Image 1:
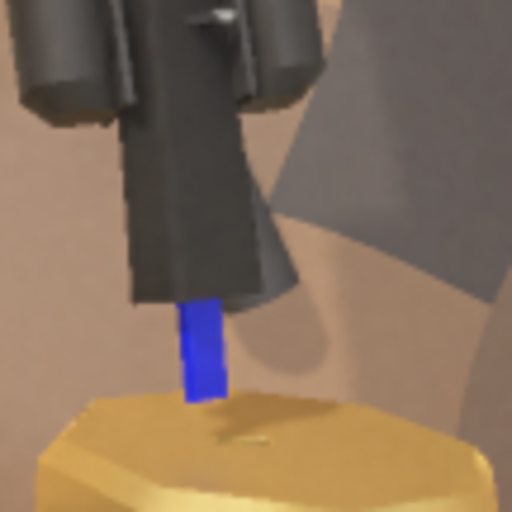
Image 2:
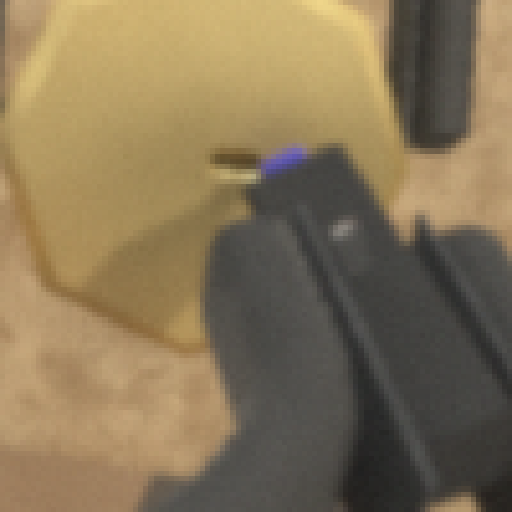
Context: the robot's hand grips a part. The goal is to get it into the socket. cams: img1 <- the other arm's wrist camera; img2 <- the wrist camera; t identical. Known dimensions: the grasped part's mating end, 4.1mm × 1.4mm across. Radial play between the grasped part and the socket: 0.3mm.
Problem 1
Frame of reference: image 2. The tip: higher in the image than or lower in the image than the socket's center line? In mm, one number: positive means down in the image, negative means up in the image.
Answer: -0.8

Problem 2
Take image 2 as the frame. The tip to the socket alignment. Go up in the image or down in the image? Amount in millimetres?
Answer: 0.8 mm down

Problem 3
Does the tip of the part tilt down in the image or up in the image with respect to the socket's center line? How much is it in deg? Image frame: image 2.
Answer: 9° up

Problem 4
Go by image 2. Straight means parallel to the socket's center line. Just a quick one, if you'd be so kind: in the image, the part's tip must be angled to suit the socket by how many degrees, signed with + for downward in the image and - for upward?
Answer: +9°

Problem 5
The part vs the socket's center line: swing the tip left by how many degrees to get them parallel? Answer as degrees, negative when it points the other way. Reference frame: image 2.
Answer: -6

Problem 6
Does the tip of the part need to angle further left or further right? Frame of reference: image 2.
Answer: Further right

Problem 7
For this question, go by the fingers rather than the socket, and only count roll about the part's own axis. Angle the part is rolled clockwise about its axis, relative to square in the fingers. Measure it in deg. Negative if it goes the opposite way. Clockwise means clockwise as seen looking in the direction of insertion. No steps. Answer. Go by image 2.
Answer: -29

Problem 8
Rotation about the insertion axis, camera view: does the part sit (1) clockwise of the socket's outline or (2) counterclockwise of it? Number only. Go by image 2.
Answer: 2
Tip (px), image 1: (206, 399)
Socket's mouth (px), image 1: (243, 440)
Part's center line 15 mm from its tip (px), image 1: (188, 201)
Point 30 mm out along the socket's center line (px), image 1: (268, 48)
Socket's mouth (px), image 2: (236, 162)
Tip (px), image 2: (281, 161)
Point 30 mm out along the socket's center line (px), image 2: (280, 243)
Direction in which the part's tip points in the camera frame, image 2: [-0.02, -0.40, 0.92]
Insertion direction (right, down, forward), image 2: [0.09, -0.24, 0.97]
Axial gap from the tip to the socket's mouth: 3.4 mm
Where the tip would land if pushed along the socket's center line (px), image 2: (276, 154)
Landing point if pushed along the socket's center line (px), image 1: (203, 443)

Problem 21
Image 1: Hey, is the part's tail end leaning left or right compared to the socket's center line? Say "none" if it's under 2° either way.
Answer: Left

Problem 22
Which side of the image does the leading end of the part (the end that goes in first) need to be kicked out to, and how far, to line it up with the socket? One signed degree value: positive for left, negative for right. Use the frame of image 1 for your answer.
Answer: 9°
